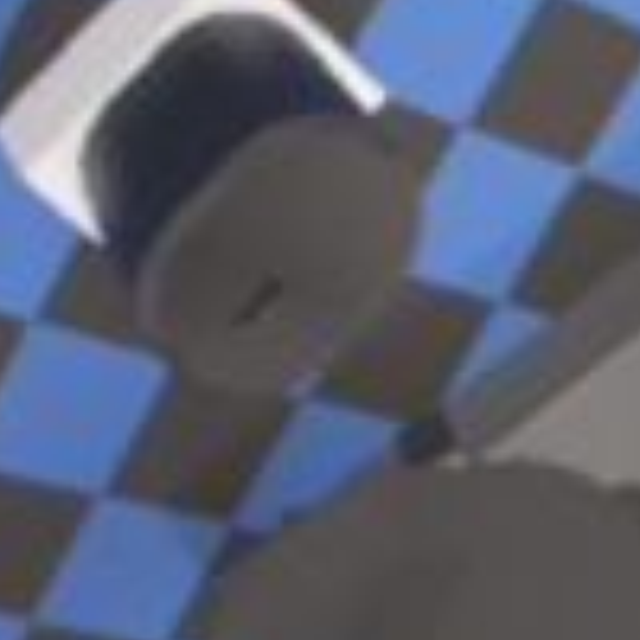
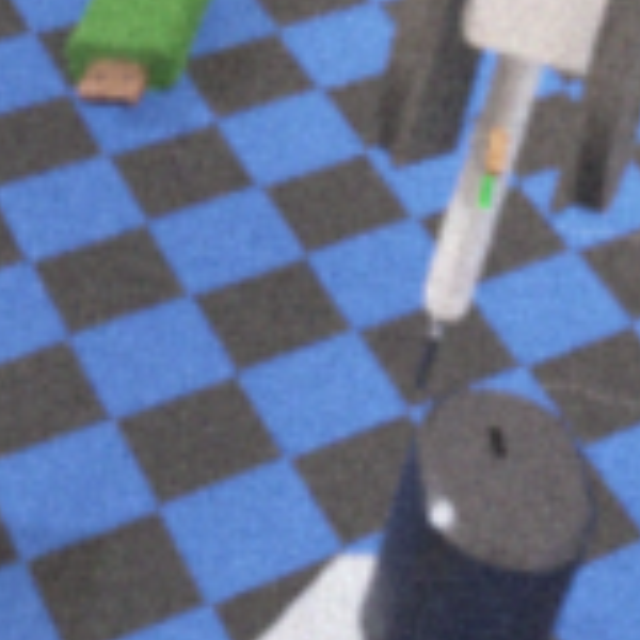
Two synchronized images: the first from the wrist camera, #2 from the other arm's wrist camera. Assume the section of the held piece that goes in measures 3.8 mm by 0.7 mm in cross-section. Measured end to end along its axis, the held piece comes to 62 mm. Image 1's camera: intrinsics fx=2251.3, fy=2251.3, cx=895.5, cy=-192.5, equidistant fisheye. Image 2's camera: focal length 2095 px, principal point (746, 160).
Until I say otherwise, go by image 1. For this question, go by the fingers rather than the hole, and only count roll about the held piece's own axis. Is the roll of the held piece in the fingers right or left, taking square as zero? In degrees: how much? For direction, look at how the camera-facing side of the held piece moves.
Can't tell exactly from this view: somewhere between 16° left and 14° right. A closer look or another angle would help.

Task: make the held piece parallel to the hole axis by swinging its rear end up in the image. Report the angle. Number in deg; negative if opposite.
3

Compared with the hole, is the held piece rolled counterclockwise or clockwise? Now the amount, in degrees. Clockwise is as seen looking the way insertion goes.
Unclear from this view: somewhere between 25° clockwise and 4° counterclockwise. I'd look again from closer, or from another side.

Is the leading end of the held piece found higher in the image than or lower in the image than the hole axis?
Lower

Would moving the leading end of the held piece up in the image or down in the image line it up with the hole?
Up

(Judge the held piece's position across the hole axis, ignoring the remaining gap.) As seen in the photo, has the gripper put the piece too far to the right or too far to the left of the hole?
It has put it too far to the right.

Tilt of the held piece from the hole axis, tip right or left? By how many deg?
Right, 8°

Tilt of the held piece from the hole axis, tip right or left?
Right
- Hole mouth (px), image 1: (259, 304)
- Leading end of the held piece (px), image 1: (419, 424)
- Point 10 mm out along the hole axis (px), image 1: (296, 366)
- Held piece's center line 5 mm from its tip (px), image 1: (433, 463)
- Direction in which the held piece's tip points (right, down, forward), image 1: [-0.36, -0.26, 0.90]
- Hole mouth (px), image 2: (497, 439)
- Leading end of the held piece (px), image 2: (421, 377)
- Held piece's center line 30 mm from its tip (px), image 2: (514, 79)
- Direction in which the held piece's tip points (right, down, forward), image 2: [-0.31, 0.84, 0.44]
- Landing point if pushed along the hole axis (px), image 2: (397, 454)
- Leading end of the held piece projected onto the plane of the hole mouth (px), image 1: (377, 363)

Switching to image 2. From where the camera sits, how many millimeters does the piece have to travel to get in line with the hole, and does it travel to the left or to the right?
8.1 mm, to the right

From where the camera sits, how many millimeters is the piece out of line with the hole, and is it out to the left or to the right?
8.1 mm, to the left
